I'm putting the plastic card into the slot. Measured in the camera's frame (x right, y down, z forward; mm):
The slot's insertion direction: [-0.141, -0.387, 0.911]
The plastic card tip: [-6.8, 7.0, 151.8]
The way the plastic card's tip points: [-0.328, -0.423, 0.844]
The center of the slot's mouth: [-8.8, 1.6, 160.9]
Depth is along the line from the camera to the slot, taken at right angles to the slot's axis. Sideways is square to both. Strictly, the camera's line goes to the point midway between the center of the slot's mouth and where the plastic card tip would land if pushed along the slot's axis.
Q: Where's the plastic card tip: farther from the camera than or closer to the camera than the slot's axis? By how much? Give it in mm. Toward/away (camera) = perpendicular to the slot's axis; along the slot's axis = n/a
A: Farther, 2 mm
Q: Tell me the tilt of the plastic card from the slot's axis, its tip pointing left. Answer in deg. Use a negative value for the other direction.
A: 10
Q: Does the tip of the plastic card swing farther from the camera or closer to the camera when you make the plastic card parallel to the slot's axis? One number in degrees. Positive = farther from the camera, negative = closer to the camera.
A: 6
